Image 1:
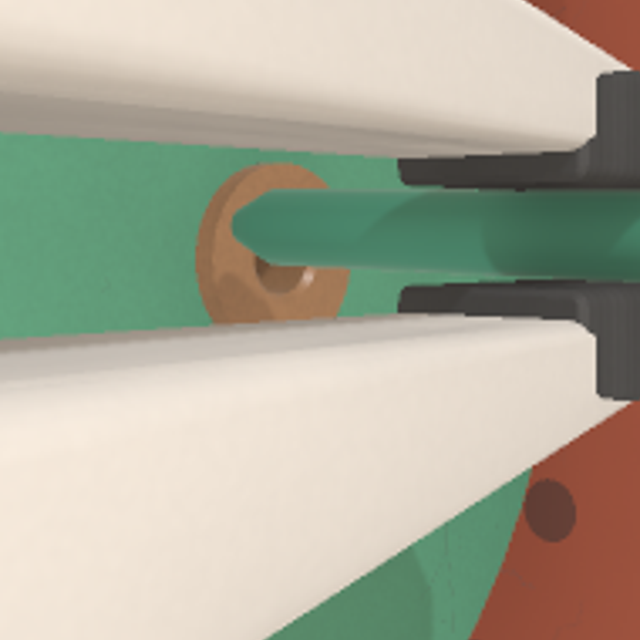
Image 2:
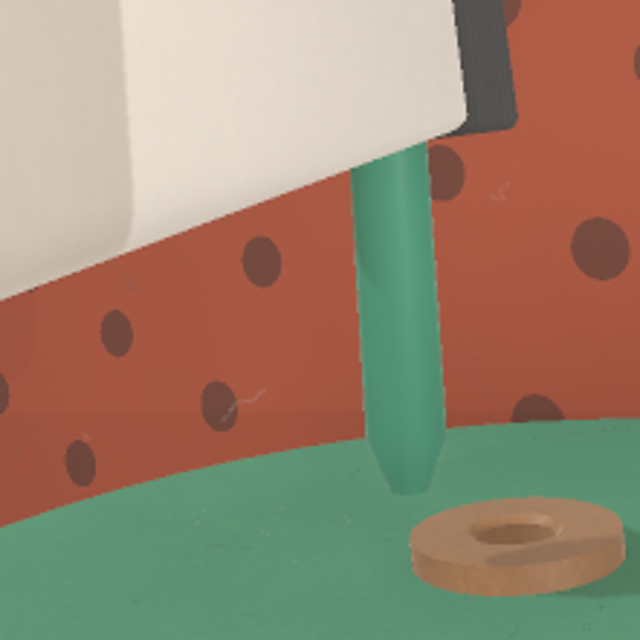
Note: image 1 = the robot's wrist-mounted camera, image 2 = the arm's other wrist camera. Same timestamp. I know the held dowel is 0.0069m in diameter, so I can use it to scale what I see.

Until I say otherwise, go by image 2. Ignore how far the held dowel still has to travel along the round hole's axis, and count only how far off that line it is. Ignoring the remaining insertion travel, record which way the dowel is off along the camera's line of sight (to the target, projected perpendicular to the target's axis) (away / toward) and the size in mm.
Toward, 8 mm
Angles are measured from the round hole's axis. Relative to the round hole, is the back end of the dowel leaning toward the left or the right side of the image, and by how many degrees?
Toward the right side, 2 degrees
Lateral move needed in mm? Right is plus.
9 mm
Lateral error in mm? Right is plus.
-9 mm
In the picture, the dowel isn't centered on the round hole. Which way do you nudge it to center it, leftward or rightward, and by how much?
Rightward, 9 mm
